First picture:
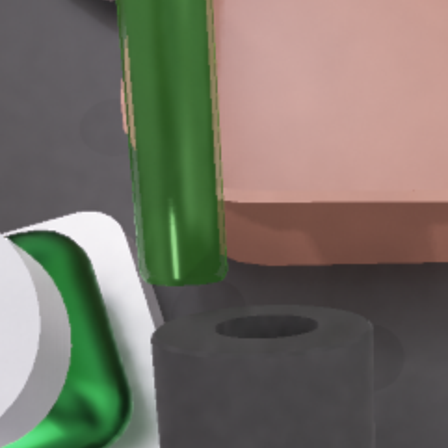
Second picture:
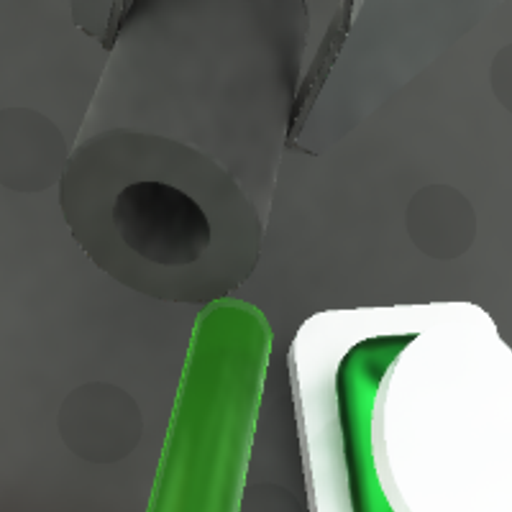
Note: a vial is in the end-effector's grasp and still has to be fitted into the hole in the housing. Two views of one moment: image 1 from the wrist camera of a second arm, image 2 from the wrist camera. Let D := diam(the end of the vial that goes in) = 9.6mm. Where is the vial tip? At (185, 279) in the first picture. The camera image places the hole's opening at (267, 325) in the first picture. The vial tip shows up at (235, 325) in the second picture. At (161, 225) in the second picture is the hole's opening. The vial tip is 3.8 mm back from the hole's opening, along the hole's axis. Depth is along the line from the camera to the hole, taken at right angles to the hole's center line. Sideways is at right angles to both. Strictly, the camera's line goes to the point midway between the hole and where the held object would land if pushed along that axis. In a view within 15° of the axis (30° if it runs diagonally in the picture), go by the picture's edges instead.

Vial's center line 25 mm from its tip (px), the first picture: (170, 60)
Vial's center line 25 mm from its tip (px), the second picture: (200, 481)
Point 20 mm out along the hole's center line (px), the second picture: (124, 346)
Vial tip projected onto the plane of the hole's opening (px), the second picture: (239, 304)
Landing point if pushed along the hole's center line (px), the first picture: (187, 309)
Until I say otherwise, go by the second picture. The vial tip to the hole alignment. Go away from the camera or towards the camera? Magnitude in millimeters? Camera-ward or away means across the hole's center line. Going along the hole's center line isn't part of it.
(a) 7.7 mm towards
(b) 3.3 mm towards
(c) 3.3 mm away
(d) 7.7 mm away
a
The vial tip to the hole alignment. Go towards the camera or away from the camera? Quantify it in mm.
Towards, 7.7 mm
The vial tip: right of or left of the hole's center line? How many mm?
Right, 11.3 mm
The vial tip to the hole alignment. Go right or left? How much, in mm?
Left, 11.3 mm
